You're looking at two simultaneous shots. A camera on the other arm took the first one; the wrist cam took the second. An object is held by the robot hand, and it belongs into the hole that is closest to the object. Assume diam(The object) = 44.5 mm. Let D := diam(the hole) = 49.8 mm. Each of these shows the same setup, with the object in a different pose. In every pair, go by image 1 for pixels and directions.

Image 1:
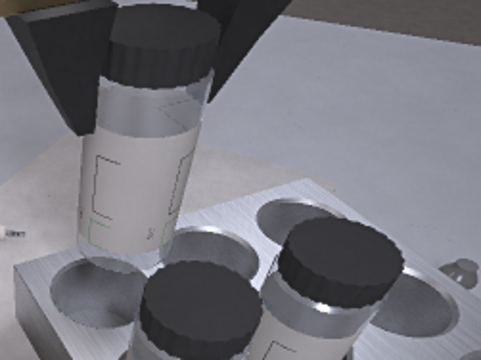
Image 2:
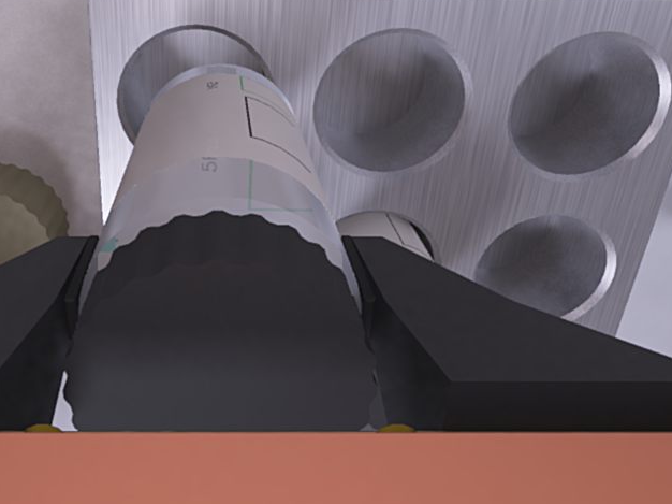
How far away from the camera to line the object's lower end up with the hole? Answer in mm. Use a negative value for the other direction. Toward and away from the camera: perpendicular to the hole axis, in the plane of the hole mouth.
-4.0
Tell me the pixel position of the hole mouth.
(101, 290)
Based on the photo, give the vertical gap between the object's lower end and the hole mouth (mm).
27.6

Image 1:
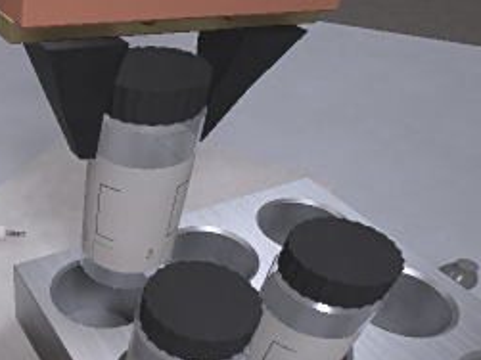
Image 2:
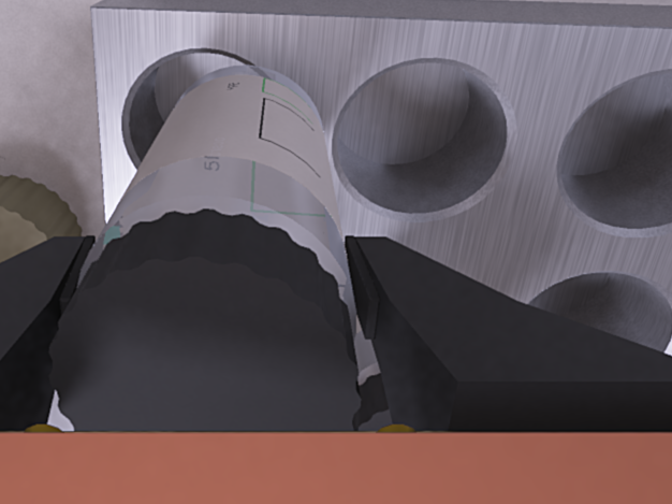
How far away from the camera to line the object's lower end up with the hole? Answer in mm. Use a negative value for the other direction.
-10.5
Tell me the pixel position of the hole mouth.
(101, 290)
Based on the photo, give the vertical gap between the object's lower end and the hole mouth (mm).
11.3

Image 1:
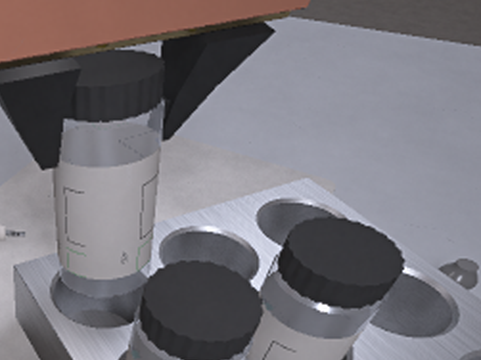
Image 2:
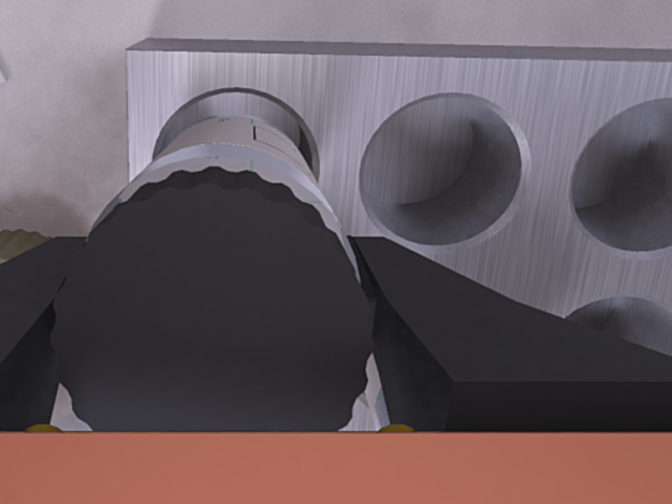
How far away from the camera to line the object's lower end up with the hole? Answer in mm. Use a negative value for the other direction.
1.1
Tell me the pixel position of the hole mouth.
(101, 290)
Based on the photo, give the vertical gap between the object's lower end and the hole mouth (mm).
13.2

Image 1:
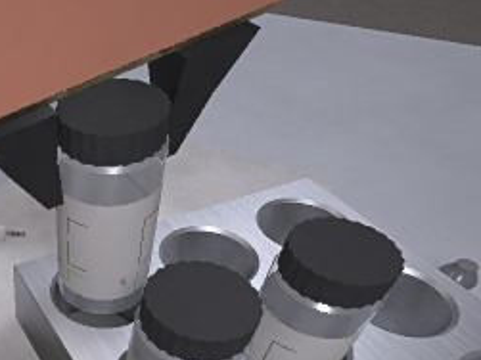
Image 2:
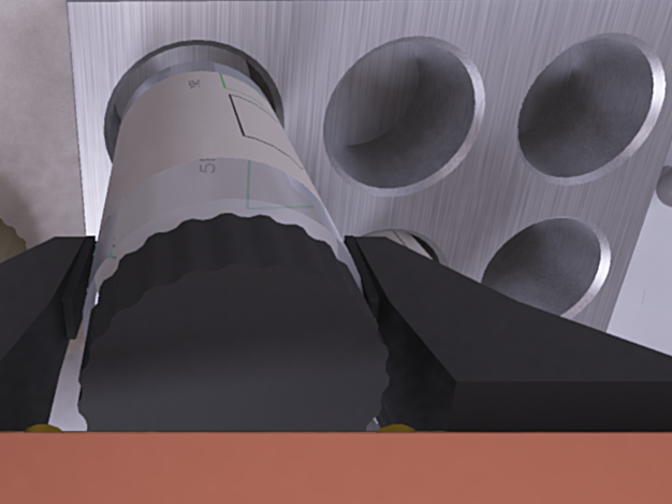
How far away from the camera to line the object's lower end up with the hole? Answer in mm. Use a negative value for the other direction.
-0.1
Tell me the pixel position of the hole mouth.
(101, 290)
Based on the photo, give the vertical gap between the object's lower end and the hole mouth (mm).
4.0

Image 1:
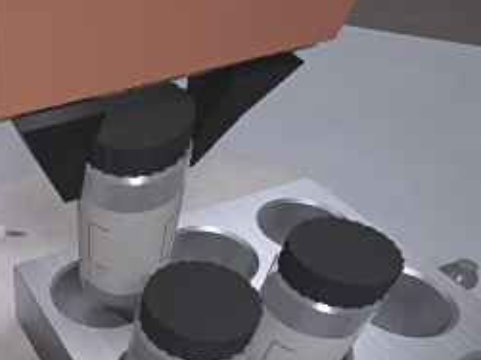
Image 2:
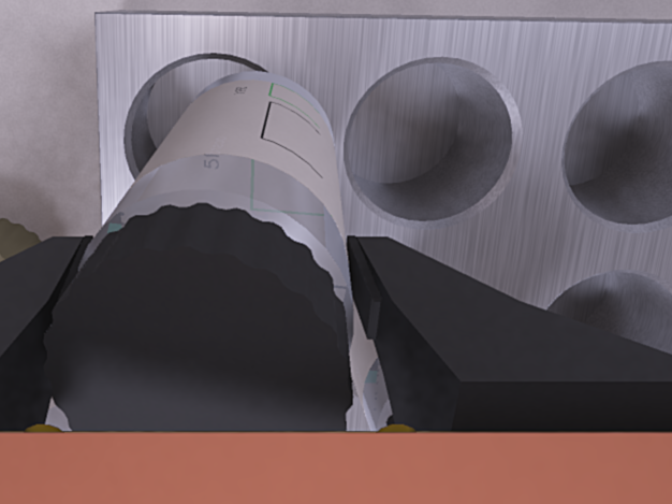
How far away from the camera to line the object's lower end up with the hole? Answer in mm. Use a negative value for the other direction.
-8.0
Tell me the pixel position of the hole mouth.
(101, 290)
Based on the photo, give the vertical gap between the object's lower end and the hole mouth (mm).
5.7

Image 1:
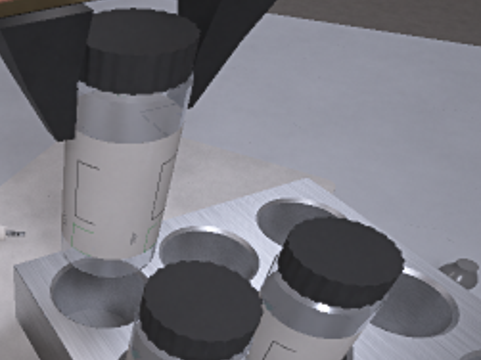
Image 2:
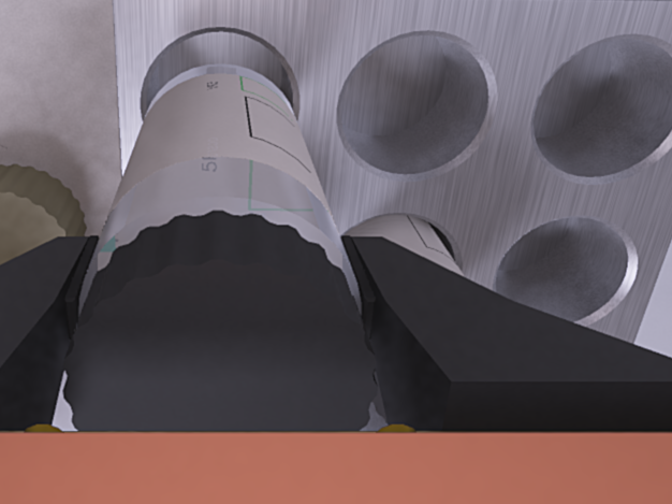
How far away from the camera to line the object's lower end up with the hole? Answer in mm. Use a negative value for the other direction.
0.0
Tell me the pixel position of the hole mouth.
(101, 290)
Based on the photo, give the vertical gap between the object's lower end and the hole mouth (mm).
27.1
